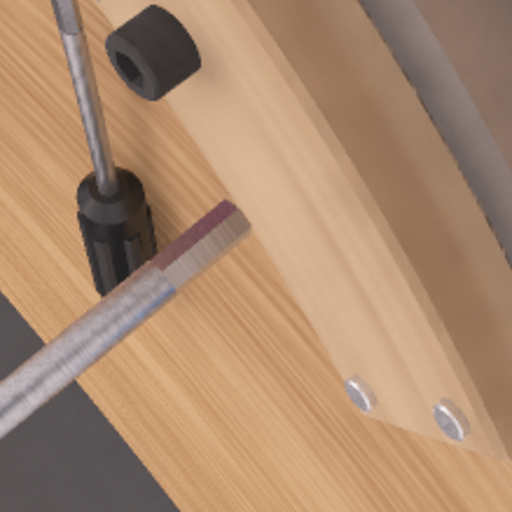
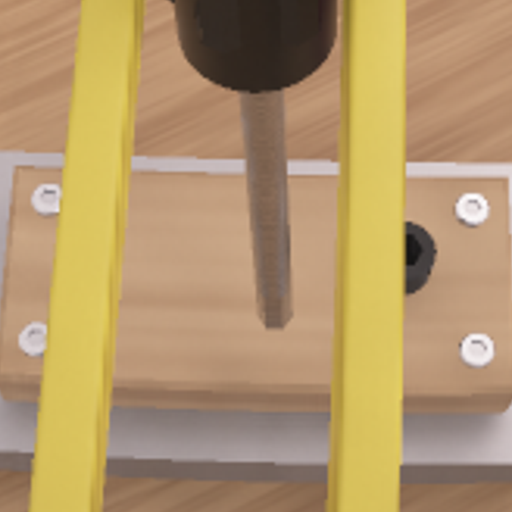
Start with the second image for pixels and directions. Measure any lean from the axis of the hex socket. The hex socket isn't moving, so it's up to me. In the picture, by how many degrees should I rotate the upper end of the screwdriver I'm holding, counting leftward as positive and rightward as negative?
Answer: -3.9°
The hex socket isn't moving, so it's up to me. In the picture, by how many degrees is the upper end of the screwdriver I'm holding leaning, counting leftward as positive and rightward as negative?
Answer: 3.9°
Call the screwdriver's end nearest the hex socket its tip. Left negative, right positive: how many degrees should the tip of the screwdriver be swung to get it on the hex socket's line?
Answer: -3.9°
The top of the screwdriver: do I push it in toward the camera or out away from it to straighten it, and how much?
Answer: In toward the camera, 5.6 degrees
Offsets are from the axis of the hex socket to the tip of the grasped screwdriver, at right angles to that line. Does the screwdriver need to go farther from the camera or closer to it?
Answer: Farther from the camera, by 13.0 mm.
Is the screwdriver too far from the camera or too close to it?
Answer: Too close to the camera, by 13.0 mm.
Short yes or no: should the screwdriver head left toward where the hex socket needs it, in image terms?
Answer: No
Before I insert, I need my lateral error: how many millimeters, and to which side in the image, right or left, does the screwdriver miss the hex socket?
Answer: 14.4 mm, left
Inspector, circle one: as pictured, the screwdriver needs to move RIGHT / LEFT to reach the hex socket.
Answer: Right
